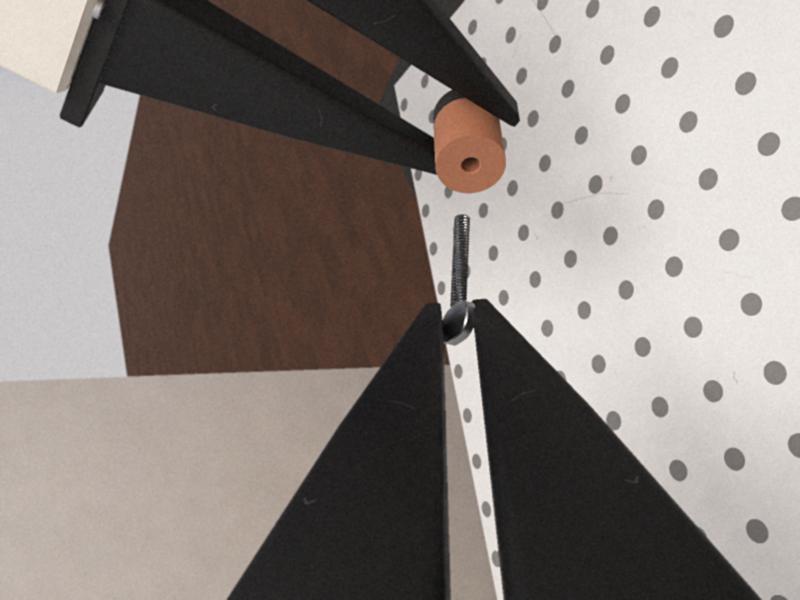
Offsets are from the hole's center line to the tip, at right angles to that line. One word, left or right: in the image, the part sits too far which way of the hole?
left
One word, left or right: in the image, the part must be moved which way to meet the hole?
right
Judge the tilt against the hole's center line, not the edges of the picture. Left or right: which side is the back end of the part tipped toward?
Left
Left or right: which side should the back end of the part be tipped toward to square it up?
Right
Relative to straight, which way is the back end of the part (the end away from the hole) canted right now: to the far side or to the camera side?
Far side
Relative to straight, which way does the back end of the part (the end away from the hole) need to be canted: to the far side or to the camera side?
Camera side
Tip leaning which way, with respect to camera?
Toward the camera.
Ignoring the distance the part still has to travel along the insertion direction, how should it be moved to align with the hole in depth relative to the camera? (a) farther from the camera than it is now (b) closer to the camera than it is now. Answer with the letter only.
b
